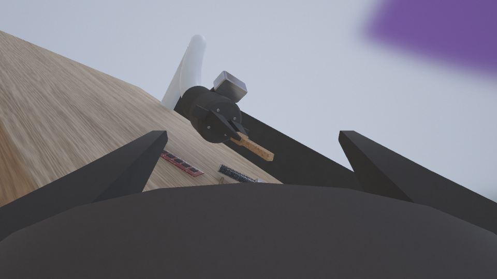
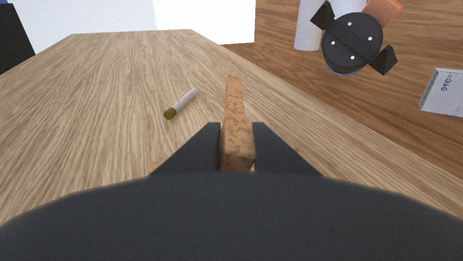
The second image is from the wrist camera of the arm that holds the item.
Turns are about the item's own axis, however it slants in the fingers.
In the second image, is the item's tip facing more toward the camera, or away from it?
Away
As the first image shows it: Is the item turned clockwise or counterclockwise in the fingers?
Counterclockwise
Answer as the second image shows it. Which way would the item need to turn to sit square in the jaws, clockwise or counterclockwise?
Counterclockwise
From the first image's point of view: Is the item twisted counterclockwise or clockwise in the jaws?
Counterclockwise
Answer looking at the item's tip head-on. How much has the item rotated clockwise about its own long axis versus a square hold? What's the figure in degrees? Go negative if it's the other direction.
-18
